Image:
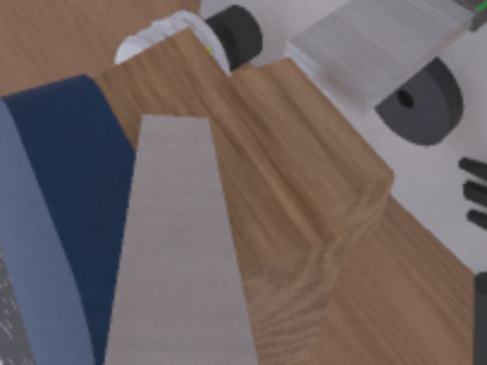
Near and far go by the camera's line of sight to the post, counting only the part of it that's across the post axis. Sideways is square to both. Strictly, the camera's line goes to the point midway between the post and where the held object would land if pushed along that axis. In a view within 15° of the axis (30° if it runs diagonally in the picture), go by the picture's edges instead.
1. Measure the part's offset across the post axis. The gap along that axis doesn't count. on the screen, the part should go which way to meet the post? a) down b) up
b
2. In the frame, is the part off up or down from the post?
down
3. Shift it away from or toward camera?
Away
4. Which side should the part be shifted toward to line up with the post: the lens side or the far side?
the far side
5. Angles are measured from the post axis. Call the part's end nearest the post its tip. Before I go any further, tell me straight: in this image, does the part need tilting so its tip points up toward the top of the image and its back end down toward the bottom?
Yes
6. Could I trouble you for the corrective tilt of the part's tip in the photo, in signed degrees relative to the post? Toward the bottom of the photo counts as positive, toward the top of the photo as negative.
-12°
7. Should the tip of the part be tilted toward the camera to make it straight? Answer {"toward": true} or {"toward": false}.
{"toward": false}
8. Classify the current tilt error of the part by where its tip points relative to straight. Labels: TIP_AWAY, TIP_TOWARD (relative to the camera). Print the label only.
TIP_TOWARD
